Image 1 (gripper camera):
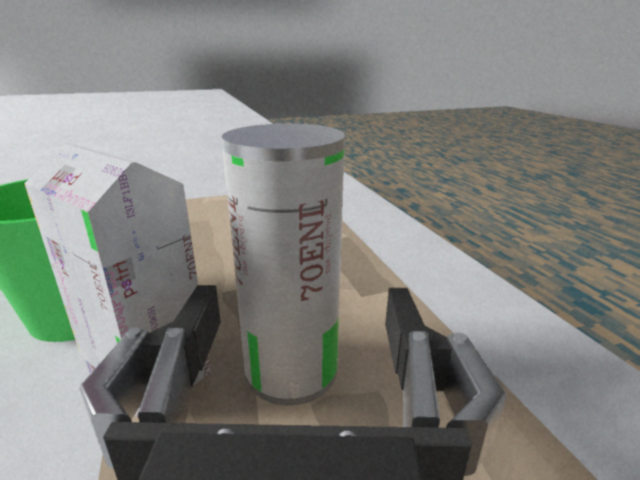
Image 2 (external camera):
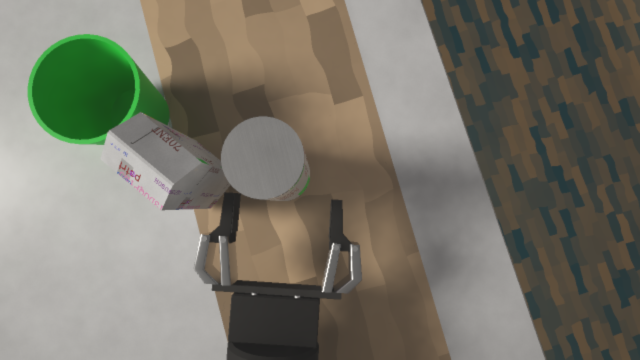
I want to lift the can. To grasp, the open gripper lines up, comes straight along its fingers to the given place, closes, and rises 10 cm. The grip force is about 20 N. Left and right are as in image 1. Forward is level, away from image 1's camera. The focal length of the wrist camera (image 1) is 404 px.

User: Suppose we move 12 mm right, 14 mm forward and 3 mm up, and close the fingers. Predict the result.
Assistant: A finger hits the can on the way in.

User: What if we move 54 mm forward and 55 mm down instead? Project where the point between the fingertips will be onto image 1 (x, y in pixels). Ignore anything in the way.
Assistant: [306, 326]

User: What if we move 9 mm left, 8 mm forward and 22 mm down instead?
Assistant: [286, 331]

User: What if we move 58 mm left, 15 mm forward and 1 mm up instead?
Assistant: [186, 284]

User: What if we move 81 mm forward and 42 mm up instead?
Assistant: [306, 168]
